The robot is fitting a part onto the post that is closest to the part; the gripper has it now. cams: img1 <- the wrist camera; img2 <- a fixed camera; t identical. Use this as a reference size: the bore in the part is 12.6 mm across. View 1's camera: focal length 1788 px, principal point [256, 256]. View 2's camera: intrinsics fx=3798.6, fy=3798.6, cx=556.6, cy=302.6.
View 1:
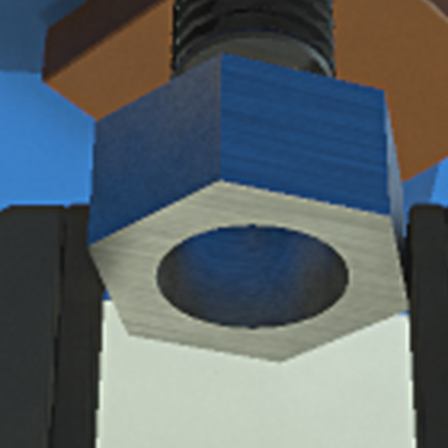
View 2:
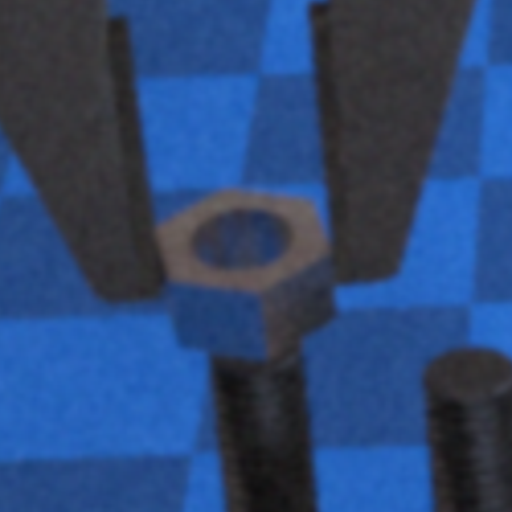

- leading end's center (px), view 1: [252, 152]
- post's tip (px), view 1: [253, 93]
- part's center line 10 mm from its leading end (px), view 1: [252, 276]
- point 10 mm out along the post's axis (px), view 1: [253, 202]
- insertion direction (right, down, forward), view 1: [0.00, -0.78, 0.63]
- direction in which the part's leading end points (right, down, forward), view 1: [0.00, -0.84, 0.55]
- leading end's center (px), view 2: [250, 308]
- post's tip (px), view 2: [254, 346]
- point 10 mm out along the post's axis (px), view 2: [247, 275]
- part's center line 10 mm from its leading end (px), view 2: [242, 240]
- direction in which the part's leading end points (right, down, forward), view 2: [0.04, 0.80, 0.60]
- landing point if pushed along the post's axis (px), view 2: [254, 346]
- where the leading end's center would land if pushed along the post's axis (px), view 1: [252, 94]
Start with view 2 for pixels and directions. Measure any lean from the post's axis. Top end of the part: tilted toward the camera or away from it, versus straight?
Toward
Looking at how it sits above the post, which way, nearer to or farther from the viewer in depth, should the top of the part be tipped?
Away from the viewer
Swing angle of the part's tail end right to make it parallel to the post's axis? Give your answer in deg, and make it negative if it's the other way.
0.4
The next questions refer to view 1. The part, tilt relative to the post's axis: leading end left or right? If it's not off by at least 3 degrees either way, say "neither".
neither
